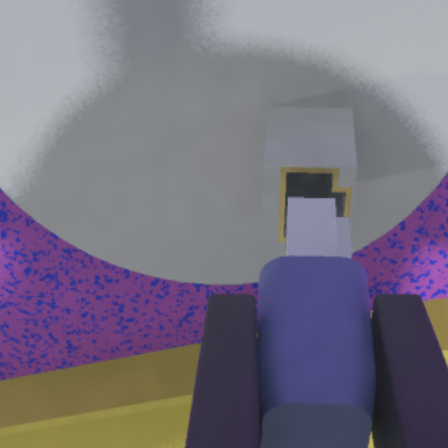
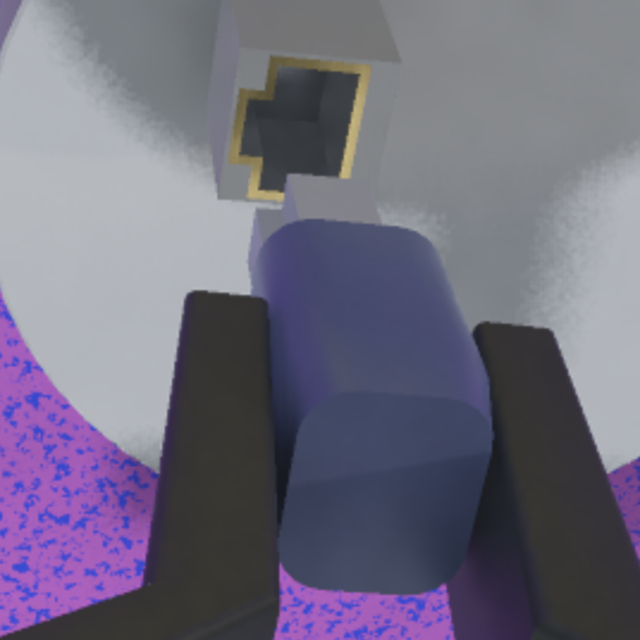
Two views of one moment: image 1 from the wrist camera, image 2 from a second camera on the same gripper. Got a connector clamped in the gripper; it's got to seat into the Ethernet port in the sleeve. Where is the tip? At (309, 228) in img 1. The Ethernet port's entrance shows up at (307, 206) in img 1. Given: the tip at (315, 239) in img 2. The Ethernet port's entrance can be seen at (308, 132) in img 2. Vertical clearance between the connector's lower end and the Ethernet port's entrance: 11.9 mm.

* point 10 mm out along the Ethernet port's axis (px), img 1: (308, 243)
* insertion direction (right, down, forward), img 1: [0.05, -0.67, 0.74]
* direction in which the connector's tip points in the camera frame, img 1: [0.04, -0.73, 0.68]
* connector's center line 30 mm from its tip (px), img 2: (364, 425)
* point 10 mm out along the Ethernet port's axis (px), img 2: (320, 187)
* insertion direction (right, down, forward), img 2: [-0.06, -0.58, 0.81]
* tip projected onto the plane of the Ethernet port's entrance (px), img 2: (301, 172)
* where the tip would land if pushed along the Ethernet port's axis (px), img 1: (308, 184)
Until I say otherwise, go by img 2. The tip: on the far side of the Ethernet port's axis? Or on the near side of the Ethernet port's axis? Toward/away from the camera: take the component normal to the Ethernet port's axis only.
far side
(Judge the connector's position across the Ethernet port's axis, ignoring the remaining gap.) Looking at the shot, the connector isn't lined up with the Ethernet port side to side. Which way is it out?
Left
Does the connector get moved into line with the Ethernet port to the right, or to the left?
right
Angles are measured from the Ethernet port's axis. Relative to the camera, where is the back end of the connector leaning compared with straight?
Toward the camera
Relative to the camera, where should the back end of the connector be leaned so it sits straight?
Away from the camera
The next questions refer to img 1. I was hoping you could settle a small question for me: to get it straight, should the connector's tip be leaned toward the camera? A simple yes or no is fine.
No
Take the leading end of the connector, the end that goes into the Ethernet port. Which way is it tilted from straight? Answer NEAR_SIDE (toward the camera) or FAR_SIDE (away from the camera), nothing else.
NEAR_SIDE
